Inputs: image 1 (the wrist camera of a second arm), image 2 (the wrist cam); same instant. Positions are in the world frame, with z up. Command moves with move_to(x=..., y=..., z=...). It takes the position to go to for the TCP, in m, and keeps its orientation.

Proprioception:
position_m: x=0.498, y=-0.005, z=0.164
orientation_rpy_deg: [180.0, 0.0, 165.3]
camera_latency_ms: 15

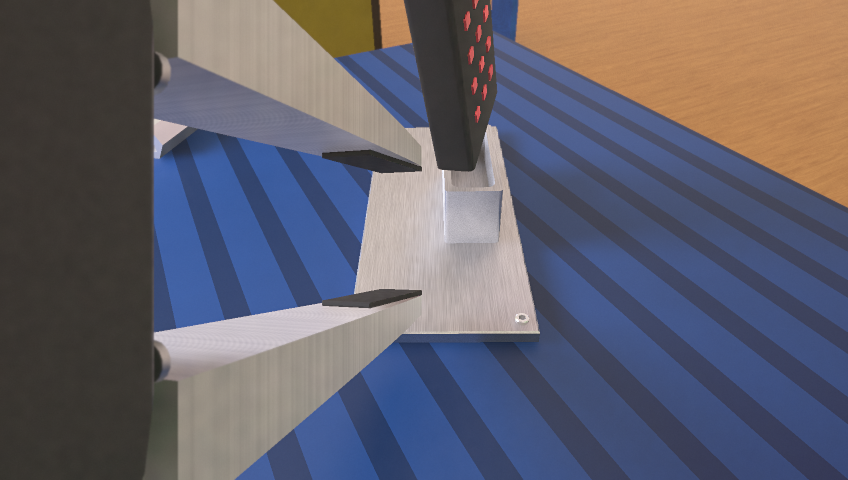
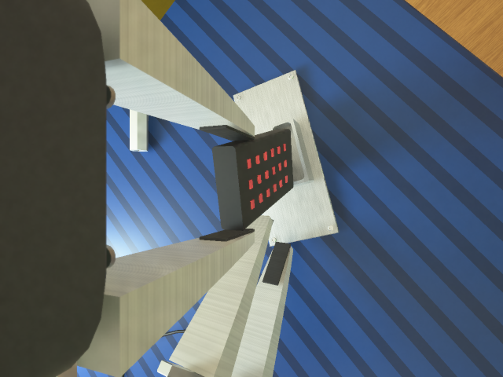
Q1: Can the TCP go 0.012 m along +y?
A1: move_to(x=0.498, y=0.007, z=0.164)
